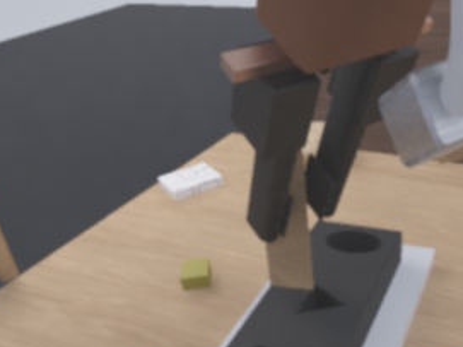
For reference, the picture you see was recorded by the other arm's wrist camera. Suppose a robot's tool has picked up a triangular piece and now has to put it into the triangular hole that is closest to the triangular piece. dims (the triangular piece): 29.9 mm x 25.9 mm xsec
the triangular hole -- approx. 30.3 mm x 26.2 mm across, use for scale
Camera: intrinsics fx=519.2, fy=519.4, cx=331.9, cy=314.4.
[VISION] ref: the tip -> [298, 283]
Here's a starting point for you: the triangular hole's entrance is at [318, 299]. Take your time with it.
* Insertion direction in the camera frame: [0.06, 0.76, 0.65]
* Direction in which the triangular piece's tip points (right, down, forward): [0.06, 0.91, 0.40]
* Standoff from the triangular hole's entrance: 10 mm

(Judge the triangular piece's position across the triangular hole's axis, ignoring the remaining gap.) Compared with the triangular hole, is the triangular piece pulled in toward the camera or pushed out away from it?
Pushed out

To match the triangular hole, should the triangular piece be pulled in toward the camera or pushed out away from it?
Pulled in

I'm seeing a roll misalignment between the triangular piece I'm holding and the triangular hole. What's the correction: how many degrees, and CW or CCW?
33° CCW

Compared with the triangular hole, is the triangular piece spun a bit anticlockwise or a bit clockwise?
clockwise

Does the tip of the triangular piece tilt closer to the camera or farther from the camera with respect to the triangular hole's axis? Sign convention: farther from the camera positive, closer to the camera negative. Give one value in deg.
-17

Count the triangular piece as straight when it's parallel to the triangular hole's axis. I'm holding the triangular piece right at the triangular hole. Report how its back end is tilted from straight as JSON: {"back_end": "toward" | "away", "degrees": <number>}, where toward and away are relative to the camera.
{"back_end": "away", "degrees": 17}
